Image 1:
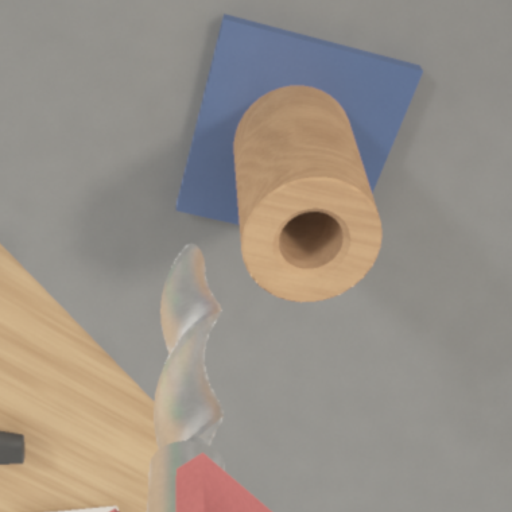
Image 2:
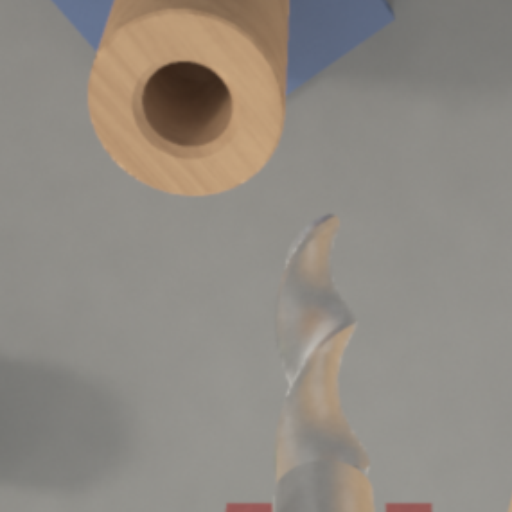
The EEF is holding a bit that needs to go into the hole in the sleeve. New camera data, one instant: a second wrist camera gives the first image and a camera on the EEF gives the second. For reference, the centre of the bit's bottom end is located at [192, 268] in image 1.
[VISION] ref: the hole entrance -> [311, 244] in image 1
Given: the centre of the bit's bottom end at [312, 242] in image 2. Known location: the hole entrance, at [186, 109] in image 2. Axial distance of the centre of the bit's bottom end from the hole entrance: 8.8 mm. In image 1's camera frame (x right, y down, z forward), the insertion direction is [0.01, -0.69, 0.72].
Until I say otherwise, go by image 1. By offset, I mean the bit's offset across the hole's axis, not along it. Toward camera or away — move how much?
3.2 mm away from the camera.
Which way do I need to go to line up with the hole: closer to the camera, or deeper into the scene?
Deeper into the scene.
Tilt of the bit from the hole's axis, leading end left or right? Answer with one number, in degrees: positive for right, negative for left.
1
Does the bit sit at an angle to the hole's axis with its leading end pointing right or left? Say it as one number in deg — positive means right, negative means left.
1
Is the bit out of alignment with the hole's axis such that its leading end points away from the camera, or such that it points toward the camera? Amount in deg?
Toward, 1°
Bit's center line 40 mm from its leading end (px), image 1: [188, 429]
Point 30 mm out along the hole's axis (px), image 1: [330, 345]
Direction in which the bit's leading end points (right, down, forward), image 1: [0.02, -0.70, 0.71]
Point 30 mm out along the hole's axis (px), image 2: [164, 234]
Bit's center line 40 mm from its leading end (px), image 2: [321, 447]
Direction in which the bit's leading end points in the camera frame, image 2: [-0.03, -0.68, 0.74]
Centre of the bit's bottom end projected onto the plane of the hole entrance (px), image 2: [312, 207]
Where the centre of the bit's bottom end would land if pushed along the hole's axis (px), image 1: [192, 242]
